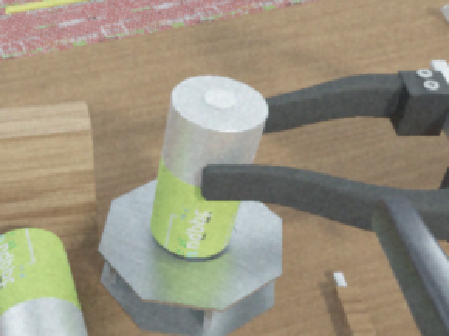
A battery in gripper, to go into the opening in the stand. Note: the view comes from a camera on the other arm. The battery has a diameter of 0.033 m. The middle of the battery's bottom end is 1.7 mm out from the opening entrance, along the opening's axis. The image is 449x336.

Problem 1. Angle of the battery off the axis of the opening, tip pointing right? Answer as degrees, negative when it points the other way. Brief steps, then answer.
Tip at (190, 227)
50 mm back along its center line: (213, 127)
If it were straight, that would be at (198, 127)
The difference has a component of 14.9 px right
At about 2.87 px/mm, that's 14.9 / 2.87 = 5.2 mm
Its back end leans asin(5.2 / 50) = 6° that way, so its tip points left
Answer: -6
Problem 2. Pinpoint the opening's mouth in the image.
(194, 231)
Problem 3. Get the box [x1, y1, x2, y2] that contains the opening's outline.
[154, 203, 236, 261]
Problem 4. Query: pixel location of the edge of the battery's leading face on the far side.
(192, 201)
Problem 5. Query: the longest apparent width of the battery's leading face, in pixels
81 px
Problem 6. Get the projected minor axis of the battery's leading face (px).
56 px
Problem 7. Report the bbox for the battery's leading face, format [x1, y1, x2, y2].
[150, 200, 230, 258]
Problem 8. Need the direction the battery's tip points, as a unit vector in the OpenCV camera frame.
[-0.09, 0.72, 0.69]
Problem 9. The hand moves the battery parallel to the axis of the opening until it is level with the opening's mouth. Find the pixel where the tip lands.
(189, 230)
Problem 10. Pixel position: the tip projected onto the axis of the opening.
(195, 228)
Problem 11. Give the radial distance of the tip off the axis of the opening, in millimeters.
2.1 mm
